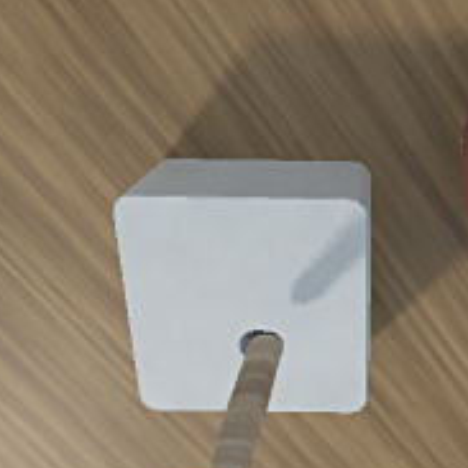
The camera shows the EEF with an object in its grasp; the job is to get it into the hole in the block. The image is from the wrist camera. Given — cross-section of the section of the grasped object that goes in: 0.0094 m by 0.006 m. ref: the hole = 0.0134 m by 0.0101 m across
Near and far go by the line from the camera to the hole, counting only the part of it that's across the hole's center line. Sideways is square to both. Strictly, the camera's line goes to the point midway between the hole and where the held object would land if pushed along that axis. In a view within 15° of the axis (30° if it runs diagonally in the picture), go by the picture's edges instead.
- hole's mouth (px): [261, 346]
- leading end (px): [267, 341]
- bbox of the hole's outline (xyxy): [239, 330, 284, 362]
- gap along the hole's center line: 11 mm
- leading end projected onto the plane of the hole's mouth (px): [272, 325]
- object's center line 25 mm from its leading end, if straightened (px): [255, 379]
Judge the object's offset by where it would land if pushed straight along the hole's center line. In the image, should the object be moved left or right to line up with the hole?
Left
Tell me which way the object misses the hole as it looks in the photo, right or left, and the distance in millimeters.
Right, 1 millimeter
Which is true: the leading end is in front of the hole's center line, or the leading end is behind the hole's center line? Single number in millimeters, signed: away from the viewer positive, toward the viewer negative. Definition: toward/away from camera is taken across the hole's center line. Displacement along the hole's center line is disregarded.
-7
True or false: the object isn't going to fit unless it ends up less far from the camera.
False
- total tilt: 0°
